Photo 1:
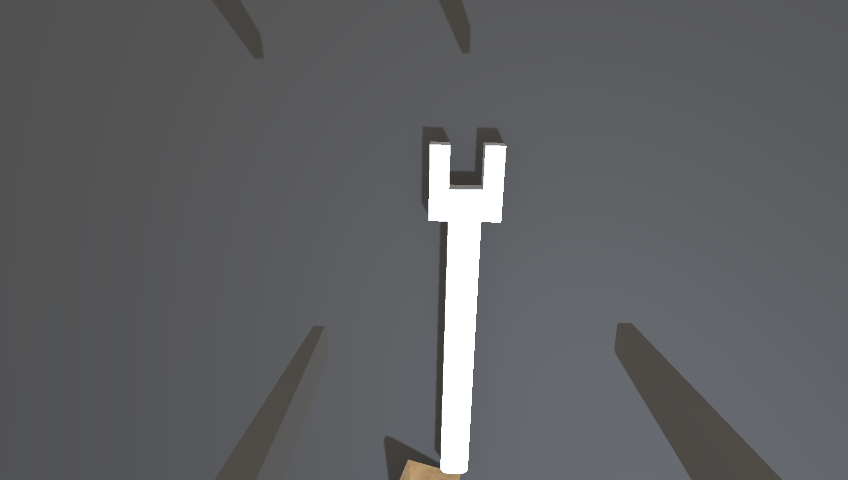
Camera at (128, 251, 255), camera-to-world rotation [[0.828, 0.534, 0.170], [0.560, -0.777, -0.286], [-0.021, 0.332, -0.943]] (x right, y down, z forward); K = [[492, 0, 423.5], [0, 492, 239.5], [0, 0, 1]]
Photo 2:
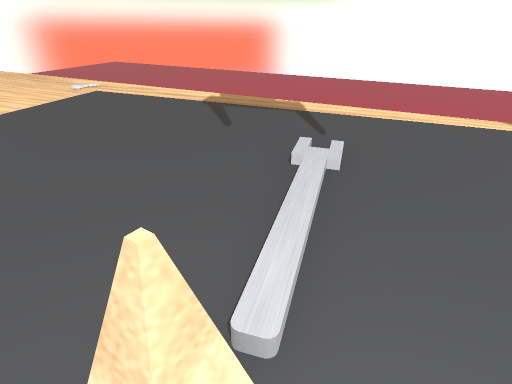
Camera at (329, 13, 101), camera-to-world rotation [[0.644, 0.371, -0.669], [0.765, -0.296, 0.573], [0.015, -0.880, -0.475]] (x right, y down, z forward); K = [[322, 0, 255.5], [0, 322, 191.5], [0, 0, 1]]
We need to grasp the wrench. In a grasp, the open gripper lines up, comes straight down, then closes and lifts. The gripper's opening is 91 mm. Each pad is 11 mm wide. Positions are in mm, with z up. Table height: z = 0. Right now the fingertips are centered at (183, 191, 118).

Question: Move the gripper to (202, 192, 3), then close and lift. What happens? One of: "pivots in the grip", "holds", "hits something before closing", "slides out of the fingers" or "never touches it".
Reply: holds
